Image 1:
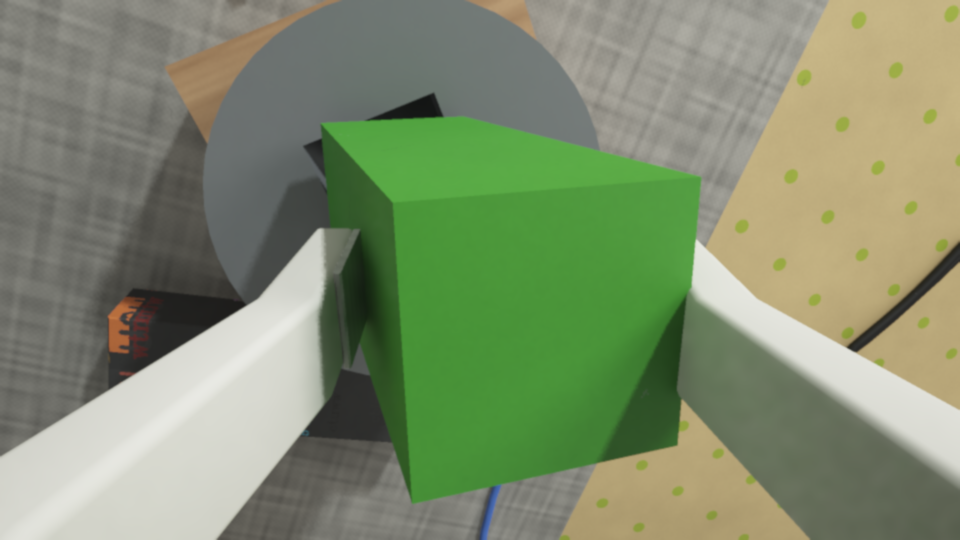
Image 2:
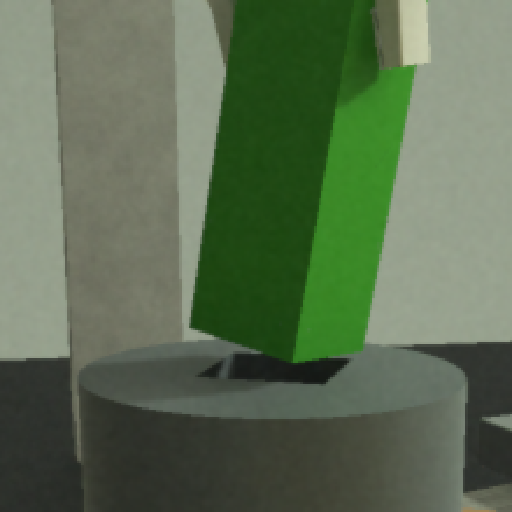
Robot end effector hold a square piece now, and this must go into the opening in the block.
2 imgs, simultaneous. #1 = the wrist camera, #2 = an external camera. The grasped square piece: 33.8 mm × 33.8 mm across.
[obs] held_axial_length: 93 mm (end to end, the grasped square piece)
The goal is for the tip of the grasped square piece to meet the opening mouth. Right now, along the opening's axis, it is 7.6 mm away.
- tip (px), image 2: x=277, y=340
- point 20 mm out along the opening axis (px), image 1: x=399, y=204
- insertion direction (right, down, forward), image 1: [-0.15, -0.37, 0.92]
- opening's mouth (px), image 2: x=276, y=367
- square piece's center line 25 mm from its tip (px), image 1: x=420, y=212
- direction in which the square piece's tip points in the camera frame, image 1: [-0.30, -0.29, 0.91]
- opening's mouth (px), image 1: x=396, y=183
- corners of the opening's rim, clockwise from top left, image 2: x=195, y=376, x=233, y=352, x=353, y=359, x=323, y=384
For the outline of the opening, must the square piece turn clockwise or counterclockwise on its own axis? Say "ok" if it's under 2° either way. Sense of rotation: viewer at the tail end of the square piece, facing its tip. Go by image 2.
counterclockwise
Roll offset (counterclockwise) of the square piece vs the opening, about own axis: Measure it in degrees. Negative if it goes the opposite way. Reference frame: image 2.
-20.2
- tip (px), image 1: x=398, y=190
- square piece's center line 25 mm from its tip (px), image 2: x=292, y=247
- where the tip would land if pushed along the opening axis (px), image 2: x=277, y=367
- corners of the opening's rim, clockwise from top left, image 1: x=302, y=145, x=434, y=92, x=483, y=217, x=362, y=266
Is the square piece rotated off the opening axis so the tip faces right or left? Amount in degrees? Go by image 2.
9.6° left
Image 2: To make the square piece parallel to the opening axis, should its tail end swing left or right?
left
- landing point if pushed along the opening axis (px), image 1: x=397, y=183
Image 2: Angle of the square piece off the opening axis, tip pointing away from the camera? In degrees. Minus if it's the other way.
2.1
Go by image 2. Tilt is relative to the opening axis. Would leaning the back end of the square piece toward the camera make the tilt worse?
Yes
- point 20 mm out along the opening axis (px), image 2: x=276, y=293
